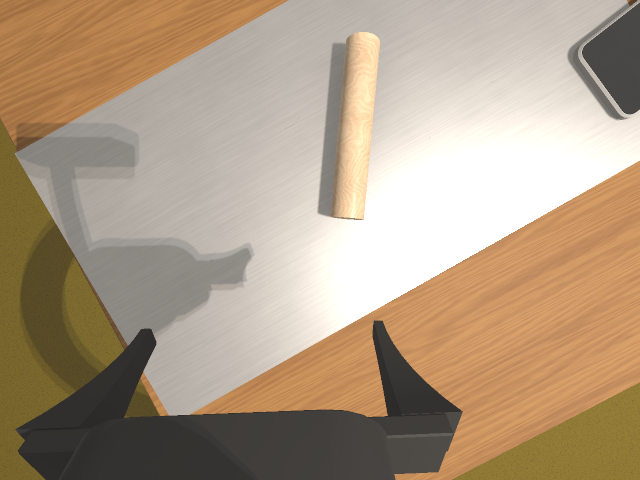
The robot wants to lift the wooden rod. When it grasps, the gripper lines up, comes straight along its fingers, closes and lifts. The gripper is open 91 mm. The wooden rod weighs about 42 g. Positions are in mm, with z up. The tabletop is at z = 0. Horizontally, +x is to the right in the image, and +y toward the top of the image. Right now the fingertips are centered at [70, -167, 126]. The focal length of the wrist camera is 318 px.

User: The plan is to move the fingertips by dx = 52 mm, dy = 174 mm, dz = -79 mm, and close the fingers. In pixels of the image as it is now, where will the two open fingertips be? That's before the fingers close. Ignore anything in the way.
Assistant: [291, 31] and [430, 28]

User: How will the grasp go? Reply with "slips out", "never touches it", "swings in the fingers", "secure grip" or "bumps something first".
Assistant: never touches it

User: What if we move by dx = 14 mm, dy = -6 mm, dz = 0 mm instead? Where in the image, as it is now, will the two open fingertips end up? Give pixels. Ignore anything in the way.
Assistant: [188, 349] and [406, 341]

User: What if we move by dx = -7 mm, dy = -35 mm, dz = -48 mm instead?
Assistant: [185, 369] and [345, 363]

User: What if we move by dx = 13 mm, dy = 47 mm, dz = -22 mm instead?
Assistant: [202, 223] and [391, 218]
